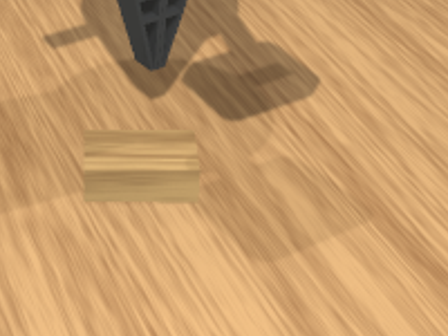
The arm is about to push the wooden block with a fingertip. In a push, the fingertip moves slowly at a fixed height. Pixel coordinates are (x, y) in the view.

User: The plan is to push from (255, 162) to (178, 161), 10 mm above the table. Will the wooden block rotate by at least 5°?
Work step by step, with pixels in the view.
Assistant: In the view, it goes mostly left.
The center of mass is at (139, 165). Projected to the push's height, it's at (139, 159).
The push's line passes through the center of mass.
Pushing left, through the center of mass, slides it with almost no turn.
Answer: No
